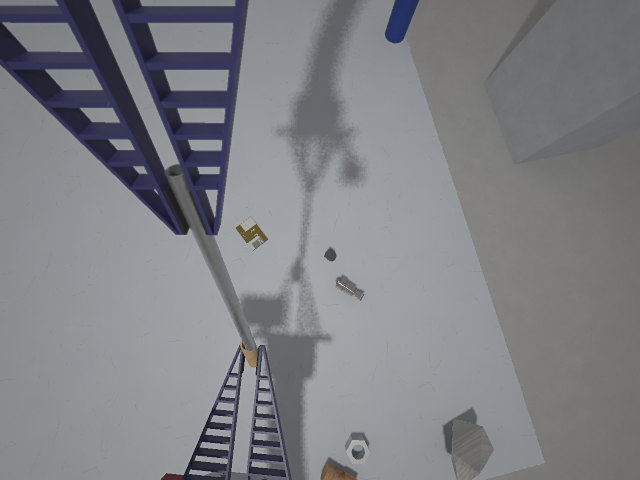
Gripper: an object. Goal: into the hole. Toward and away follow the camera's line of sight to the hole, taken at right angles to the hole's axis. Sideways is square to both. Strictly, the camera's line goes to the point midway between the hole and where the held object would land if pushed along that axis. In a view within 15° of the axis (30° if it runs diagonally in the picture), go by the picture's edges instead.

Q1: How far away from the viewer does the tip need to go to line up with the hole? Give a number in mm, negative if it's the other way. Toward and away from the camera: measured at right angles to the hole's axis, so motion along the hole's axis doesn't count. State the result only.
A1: 6

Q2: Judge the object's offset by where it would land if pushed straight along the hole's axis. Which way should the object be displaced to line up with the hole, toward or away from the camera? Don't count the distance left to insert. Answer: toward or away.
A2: away

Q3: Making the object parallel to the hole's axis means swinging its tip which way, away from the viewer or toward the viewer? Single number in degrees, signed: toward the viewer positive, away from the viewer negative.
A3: 0

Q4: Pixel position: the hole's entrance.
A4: (247,343)

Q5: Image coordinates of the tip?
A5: (250,345)

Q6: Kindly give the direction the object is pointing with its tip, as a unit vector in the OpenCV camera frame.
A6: [0.00, 0.68, 0.74]

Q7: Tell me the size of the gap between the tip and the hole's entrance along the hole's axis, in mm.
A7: 9 mm

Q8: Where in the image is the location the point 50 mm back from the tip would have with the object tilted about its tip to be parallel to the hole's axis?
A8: (237,314)

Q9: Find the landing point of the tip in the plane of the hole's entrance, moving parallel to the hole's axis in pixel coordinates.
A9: (252,350)

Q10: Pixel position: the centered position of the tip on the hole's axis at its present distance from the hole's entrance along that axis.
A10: (245,339)
